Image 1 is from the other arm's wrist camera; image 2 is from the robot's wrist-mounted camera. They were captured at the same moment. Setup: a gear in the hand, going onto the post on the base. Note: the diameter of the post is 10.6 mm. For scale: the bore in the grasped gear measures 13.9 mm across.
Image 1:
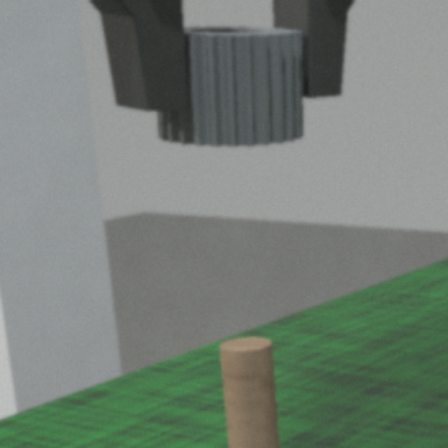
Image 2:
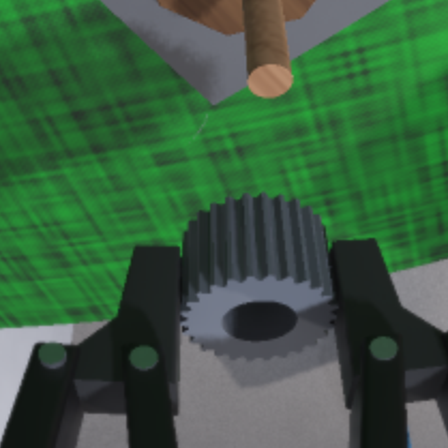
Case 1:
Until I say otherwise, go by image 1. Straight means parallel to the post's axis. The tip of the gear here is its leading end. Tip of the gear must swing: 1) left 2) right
2

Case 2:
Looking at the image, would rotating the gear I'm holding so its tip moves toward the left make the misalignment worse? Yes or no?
Yes

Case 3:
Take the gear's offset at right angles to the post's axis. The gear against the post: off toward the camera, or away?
away

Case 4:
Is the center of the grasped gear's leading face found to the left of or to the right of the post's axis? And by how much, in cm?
right, 0.05 cm

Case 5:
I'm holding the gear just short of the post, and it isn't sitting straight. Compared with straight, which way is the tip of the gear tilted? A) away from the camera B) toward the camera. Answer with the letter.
A

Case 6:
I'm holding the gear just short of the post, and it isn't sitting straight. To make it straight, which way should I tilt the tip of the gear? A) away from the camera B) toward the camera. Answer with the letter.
B
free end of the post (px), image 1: (245, 344)
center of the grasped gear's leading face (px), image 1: (231, 136)
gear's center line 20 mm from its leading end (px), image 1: (227, 33)
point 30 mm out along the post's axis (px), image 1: (233, 198)
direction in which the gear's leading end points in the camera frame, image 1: [-0.02, 0.94, 0.35]
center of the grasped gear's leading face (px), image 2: (254, 240)
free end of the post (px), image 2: (270, 81)
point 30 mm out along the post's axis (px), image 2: (279, 176)
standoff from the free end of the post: 4.13 cm
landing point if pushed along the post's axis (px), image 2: (246, 104)
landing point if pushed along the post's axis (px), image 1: (247, 333)

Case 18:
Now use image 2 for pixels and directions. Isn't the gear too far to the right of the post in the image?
No

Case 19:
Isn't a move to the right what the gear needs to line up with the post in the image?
Yes
